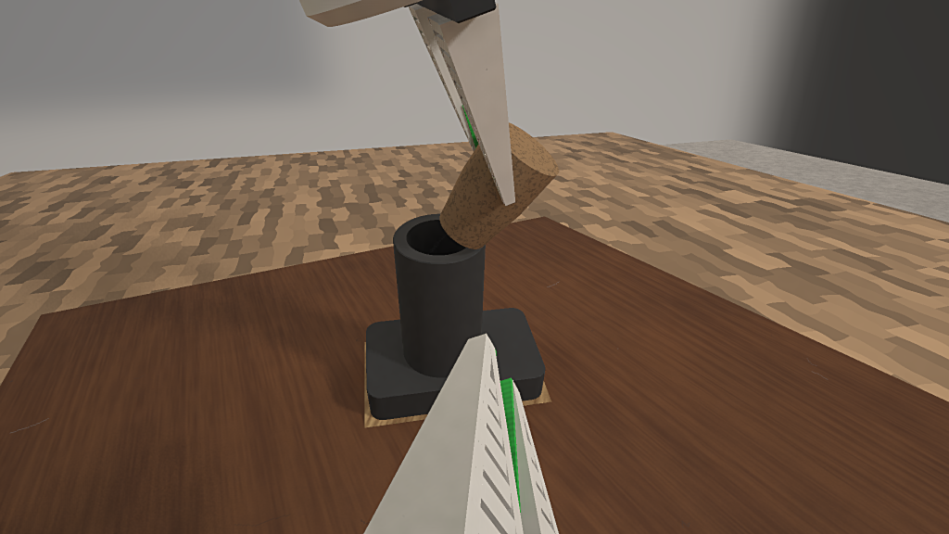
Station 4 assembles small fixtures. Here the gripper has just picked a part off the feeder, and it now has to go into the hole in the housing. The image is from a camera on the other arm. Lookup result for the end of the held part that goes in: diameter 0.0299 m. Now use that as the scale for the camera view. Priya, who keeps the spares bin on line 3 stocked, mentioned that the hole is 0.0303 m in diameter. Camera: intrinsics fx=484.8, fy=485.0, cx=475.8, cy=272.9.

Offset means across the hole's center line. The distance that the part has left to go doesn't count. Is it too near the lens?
Yes
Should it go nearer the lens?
No
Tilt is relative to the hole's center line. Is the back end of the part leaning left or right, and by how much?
Right, 31.9°
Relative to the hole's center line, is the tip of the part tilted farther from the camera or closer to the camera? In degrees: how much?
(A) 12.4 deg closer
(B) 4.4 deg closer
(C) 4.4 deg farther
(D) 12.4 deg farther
C
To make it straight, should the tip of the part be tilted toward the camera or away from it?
The tip should be tilted 4.4° toward the camera.
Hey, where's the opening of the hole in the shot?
(439, 236)
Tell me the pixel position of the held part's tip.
(462, 229)
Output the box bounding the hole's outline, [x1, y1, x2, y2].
[406, 219, 472, 255]
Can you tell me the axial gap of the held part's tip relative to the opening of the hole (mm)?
9.0
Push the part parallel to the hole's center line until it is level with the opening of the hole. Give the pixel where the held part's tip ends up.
(462, 246)
